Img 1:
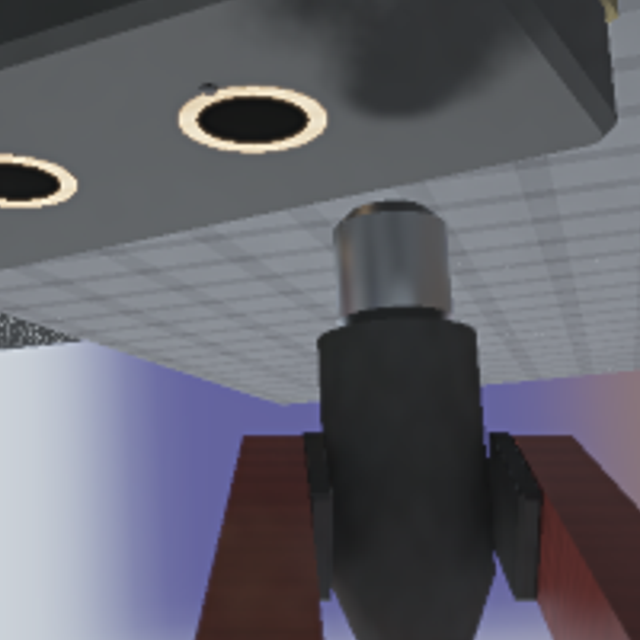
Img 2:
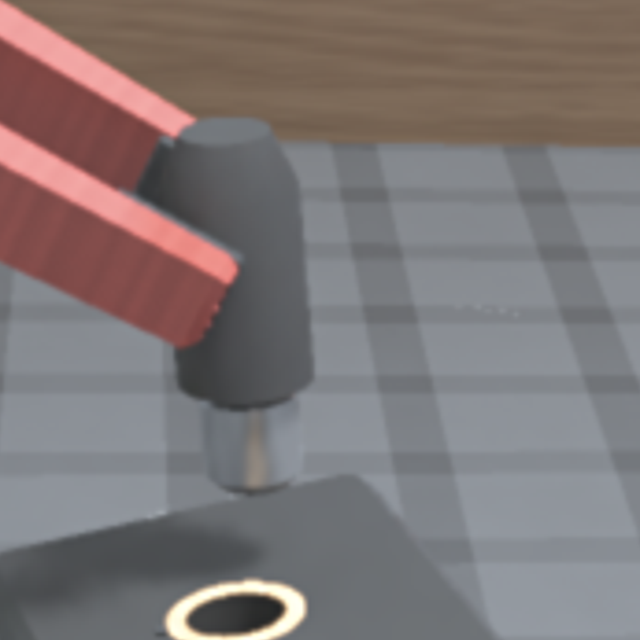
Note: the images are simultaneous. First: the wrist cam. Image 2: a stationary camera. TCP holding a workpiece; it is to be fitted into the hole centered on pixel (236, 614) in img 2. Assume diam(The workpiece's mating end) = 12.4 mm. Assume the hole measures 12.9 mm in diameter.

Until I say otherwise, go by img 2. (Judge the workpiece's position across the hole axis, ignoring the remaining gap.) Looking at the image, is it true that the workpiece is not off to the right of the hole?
No
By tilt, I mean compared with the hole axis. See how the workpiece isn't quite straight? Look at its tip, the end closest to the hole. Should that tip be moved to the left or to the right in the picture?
Right
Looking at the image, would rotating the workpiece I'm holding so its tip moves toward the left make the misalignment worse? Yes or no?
Yes
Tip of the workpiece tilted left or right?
Left
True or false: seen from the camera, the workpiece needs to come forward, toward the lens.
True
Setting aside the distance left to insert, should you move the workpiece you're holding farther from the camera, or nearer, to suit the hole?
Nearer
